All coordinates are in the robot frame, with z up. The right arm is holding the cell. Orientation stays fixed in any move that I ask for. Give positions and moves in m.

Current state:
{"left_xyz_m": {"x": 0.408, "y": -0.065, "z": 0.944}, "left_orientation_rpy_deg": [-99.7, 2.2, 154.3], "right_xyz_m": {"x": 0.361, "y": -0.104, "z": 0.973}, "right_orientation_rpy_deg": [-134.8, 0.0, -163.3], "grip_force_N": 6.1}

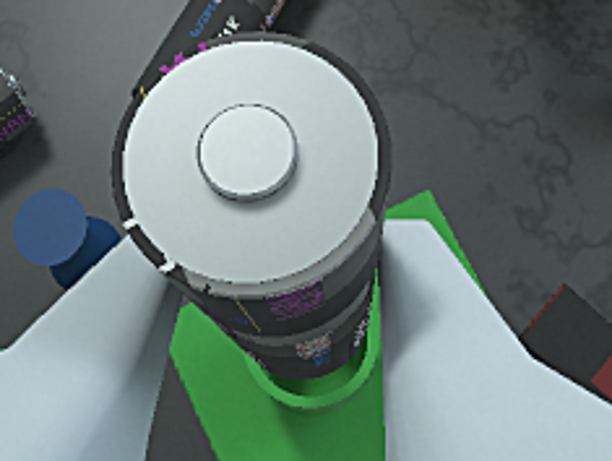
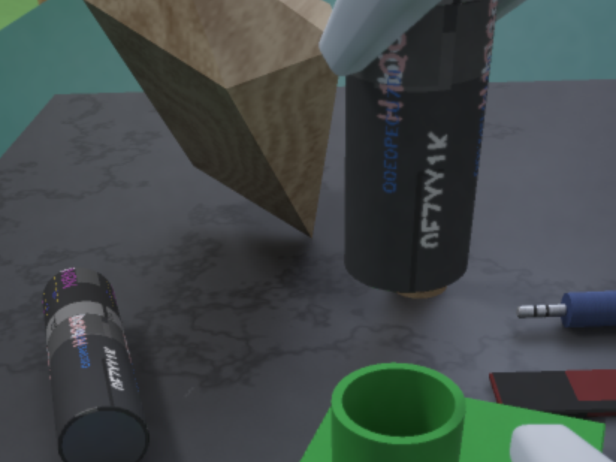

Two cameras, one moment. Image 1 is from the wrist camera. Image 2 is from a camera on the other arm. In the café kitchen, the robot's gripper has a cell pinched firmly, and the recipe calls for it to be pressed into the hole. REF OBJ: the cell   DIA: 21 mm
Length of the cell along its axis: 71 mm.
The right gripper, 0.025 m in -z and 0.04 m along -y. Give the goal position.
{"x": 0.361, "y": -0.144, "z": 0.948}
